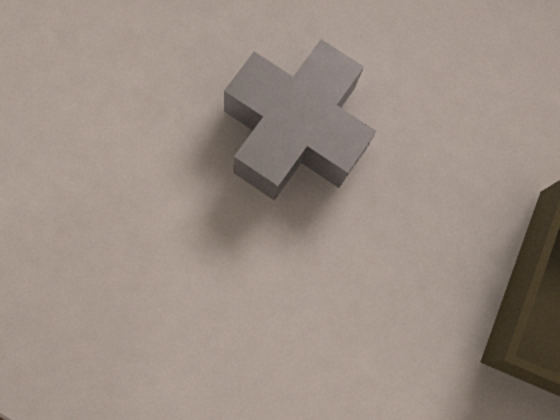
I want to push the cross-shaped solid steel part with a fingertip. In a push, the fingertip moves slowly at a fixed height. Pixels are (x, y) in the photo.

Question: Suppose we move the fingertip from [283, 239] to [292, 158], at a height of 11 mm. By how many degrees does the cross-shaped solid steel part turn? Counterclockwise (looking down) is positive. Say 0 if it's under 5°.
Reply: -8
